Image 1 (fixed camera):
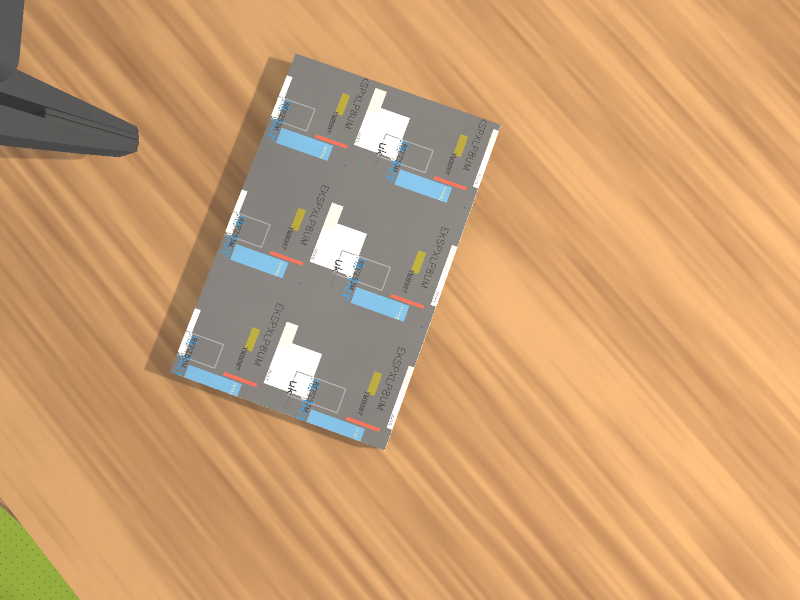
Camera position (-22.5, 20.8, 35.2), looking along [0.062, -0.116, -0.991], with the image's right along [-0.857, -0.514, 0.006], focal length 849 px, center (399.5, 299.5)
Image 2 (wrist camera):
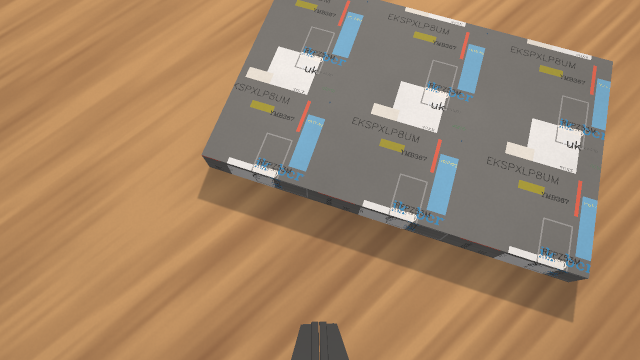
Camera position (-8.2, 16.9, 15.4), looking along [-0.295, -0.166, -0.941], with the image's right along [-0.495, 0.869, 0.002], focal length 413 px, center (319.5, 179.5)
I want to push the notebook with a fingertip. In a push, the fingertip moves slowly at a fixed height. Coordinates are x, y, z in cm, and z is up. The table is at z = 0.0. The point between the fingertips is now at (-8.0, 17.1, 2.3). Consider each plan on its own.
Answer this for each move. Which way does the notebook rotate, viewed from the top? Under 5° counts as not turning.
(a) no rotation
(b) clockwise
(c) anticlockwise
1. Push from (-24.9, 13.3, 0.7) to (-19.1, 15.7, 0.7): a
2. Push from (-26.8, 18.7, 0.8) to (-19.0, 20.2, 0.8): b
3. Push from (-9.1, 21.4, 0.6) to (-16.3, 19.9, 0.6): c
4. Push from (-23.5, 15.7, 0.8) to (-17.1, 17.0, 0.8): b
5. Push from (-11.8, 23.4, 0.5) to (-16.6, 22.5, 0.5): c
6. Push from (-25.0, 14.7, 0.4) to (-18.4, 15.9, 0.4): a
